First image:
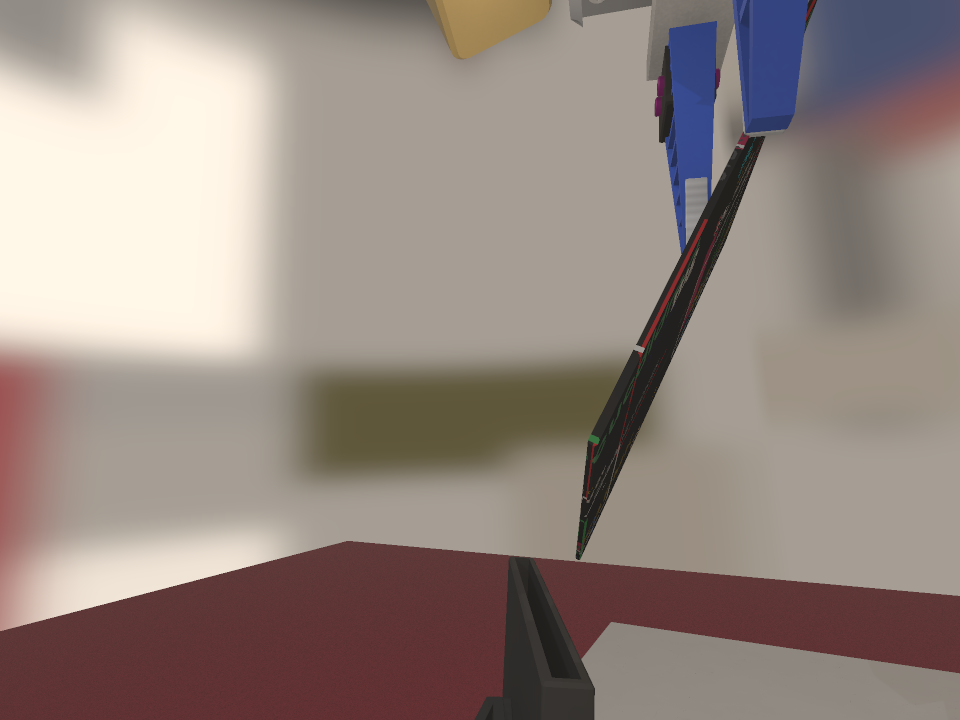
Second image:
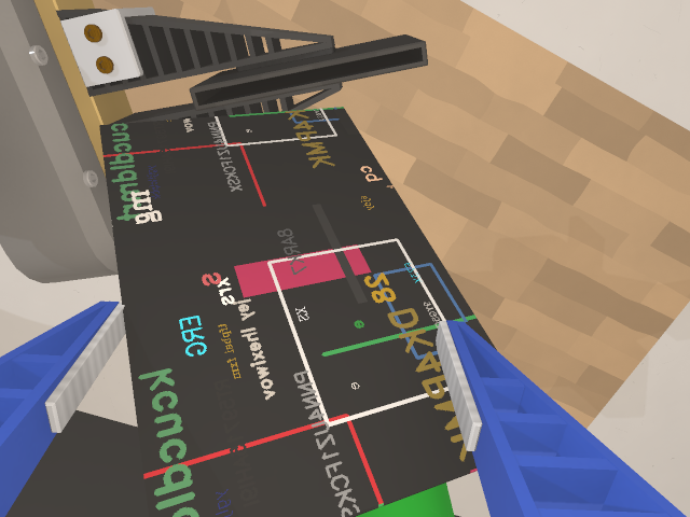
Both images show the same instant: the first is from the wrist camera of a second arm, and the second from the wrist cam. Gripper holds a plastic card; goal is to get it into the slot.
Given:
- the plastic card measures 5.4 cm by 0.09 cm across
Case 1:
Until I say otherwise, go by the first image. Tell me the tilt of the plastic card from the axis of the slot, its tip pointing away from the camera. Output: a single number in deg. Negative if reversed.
-21
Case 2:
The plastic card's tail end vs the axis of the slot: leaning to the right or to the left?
right
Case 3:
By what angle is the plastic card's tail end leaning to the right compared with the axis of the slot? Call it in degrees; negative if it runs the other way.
24
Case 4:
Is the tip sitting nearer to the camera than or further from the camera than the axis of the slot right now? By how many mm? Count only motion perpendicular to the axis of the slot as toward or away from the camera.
nearer, 16.8 mm
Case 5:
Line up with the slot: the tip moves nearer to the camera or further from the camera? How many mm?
further, 16.8 mm
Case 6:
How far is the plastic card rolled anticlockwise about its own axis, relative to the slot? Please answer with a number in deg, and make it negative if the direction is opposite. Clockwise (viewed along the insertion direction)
-15
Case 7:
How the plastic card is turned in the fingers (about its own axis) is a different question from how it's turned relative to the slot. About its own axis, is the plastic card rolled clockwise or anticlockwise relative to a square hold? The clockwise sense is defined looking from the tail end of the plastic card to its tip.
clockwise
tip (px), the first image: [582, 522]
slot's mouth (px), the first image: [536, 597]
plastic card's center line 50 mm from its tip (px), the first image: [703, 264]
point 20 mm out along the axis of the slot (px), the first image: [541, 472]
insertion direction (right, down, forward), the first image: [-0.06, 0.98, -0.17]
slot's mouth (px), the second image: [307, 77]
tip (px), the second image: [231, 116]
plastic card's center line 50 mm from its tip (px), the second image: [298, 286]
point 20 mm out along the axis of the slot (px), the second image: [302, 88]
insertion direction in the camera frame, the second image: [-0.01, -0.44, 0.90]
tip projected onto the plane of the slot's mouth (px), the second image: [241, 105]
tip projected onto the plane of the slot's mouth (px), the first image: [579, 641]
